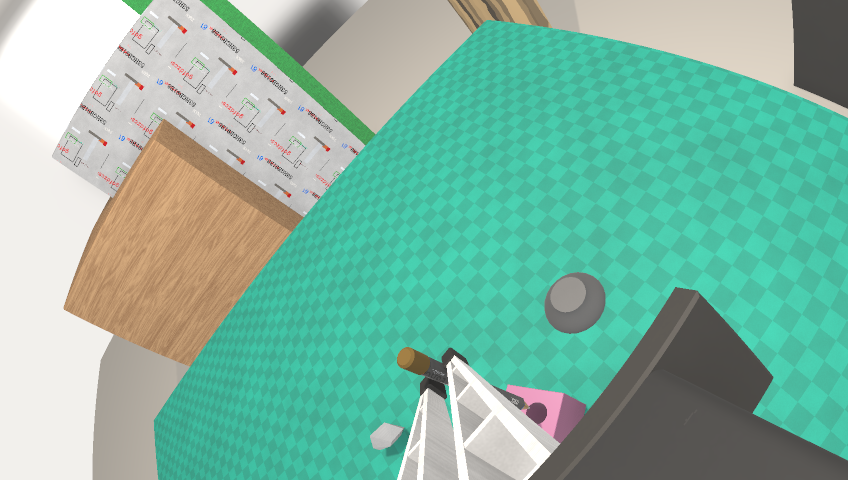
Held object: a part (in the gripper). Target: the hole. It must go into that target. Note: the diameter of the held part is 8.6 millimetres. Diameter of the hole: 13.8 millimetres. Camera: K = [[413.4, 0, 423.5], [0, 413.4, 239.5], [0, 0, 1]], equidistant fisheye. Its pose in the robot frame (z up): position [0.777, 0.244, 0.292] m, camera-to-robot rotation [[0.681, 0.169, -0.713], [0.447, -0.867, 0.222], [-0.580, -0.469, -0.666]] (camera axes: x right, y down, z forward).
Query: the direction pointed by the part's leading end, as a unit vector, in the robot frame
[0.03, 0.00, -1.00]
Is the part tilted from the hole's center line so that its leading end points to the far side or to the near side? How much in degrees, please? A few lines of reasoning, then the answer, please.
Leading end at (529, 407)
50 mm back along its center line: (490, 392)
If it were straight, that would be at (491, 394)
The difference has a component of 2.2 px to the far side
At about 1.73 px/mm, that's 2.2 / 1.73 = 1.3 mm
Its rear end leans asin(1.3 / 50) = 1° that way, so its leading end points to the near side
Answer: Near side, 1 deg
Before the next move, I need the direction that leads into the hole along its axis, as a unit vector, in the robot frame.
[0.00, 0.00, -1.00]
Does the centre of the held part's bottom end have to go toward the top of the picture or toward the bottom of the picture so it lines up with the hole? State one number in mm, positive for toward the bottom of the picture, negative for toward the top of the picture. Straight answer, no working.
1.7
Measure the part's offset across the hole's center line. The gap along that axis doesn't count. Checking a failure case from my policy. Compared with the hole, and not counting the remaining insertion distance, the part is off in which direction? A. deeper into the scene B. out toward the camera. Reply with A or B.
A
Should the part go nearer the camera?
Yes
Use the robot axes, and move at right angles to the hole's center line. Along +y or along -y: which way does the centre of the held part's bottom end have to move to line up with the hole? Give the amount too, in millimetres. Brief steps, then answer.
Move toward the bottom of the picture ≈ 1.7 mm, along [0.09, -1.00, 0.00]
Move to the far side ≈ -4.2 mm, along [-1.00, -0.09, 0.00]
y: 1.7 × -1.0 + -4.2 × -0.09 = -1.3 mm
Answer: -y, 1.3 mm
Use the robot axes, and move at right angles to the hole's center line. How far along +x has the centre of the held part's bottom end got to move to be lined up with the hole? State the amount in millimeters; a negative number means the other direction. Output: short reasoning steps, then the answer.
Move toward the bottom of the picture ≈ 1.7 mm, along [0.09, -1.00, 0.00]
Move to the far side ≈ -4.2 mm, along [-1.00, -0.09, 0.00]
x: 1.7 × 0.09 + -4.2 × -1.0 = 4.4 mm
Answer: 4.4
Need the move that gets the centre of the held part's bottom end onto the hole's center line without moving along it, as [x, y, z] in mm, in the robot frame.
[4.4, -1.3, 0.0]
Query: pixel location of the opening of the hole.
(536, 413)
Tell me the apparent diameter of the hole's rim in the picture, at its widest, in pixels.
23 px
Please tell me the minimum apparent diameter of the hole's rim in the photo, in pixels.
21 px
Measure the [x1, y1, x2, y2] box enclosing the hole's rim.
[526, 402, 547, 424]
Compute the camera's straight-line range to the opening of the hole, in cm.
25.8 cm
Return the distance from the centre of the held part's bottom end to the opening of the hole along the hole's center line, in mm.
3.7 mm
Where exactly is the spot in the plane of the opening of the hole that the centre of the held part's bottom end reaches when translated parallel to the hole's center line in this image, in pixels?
(531, 408)
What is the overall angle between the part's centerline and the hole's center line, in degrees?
1 deg
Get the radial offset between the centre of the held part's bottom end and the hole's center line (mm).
4.6 mm
